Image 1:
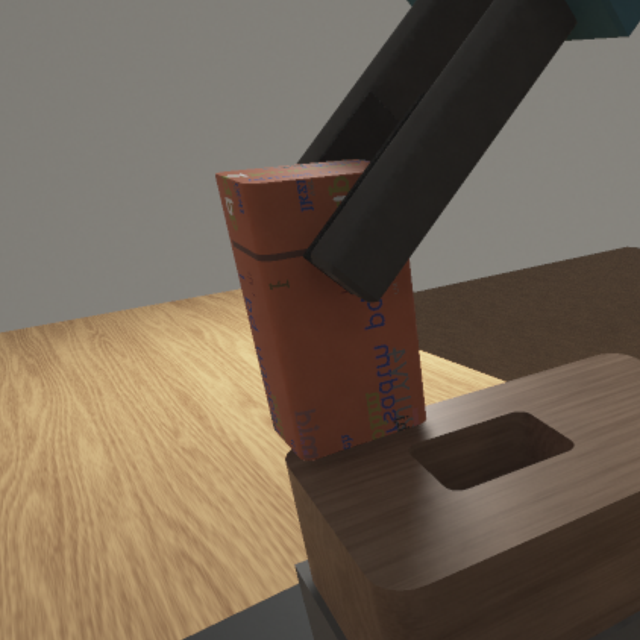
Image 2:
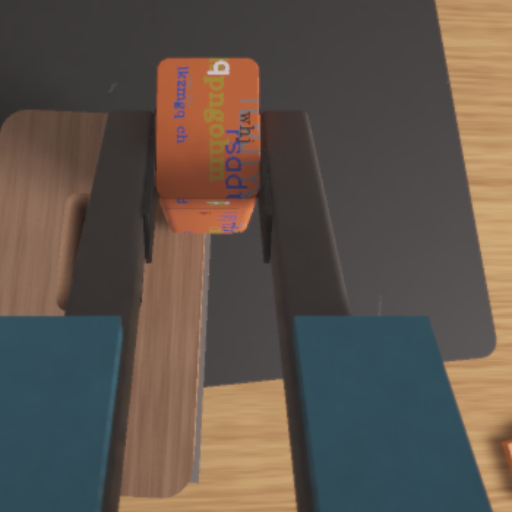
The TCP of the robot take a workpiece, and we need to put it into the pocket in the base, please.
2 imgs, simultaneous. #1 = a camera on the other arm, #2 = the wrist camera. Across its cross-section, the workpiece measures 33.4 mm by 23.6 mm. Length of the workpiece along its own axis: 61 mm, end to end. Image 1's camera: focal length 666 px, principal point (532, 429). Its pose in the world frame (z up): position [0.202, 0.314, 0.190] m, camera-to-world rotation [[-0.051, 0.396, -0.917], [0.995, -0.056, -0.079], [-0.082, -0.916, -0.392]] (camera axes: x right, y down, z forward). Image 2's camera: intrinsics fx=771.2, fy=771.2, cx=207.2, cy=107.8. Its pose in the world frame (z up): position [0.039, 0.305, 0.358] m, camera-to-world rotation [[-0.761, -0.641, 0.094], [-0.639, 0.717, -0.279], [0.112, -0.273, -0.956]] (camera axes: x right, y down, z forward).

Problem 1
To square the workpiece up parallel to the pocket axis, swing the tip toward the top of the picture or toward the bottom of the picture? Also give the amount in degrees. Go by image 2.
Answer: 0°
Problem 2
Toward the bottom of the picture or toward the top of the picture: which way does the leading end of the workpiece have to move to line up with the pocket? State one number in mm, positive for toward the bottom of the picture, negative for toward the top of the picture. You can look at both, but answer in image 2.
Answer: 22.2
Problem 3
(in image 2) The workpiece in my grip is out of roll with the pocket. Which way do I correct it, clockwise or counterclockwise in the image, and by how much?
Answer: Clockwise, by 3°.
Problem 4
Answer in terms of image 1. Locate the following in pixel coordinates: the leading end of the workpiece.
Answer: (351, 423)
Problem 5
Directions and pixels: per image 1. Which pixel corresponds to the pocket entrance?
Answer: (491, 447)
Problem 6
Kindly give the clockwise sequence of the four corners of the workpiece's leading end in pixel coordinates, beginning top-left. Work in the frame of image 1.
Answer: (270, 426), (389, 391), (431, 421), (304, 464)
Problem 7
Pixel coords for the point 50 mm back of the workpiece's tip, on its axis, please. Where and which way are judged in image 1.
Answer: (317, 223)
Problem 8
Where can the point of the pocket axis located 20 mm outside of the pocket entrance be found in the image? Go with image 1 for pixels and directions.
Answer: (487, 370)
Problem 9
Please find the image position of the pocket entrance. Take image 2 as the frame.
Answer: (102, 252)
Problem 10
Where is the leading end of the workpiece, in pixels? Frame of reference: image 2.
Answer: (207, 177)
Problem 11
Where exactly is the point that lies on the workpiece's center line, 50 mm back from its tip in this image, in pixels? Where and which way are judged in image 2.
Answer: (207, 137)
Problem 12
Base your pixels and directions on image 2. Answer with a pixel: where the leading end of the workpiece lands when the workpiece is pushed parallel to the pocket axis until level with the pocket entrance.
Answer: (207, 178)
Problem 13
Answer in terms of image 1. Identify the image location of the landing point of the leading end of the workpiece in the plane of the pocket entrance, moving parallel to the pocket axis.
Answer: (351, 427)
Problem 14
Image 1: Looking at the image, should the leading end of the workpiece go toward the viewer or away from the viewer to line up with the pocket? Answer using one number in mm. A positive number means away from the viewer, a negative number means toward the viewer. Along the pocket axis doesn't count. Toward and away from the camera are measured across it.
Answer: -18.4
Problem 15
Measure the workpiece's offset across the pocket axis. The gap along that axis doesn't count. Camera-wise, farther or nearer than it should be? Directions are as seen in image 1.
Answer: Farther
